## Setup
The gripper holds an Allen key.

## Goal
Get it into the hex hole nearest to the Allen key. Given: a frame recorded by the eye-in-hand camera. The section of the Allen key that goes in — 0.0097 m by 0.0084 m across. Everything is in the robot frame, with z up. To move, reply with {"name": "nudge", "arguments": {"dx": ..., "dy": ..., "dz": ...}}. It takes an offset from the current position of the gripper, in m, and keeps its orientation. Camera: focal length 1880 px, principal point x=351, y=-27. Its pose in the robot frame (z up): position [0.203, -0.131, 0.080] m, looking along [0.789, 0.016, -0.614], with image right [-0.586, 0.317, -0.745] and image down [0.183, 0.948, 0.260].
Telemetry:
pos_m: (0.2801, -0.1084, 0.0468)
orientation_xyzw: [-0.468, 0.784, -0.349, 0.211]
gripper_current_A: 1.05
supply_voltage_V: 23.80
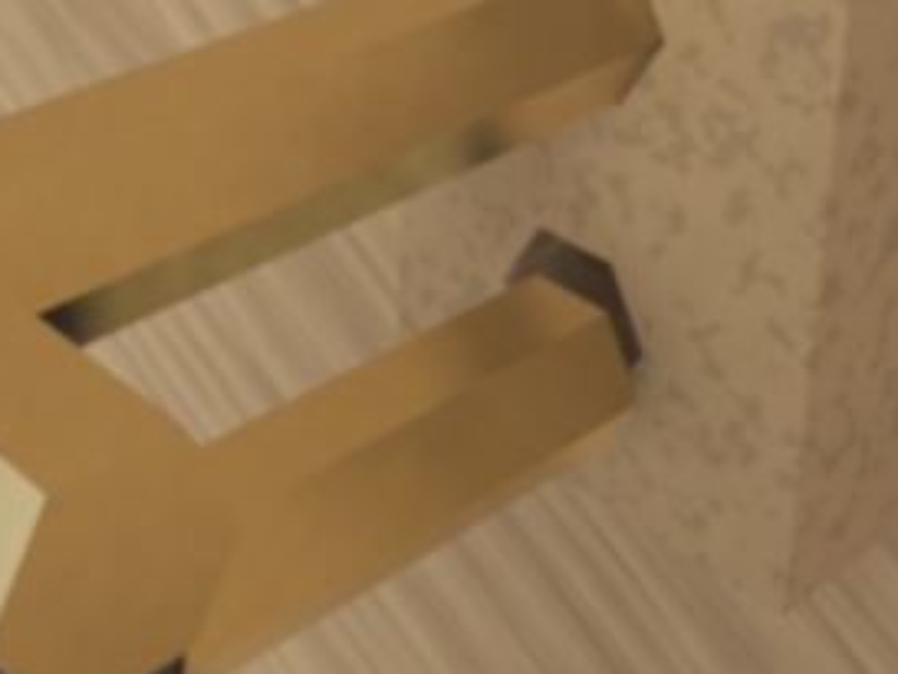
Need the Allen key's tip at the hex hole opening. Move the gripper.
{"name": "nudge", "arguments": {"dx": 0.0018, "dy": -0.0016, "dz": -0.0023}}
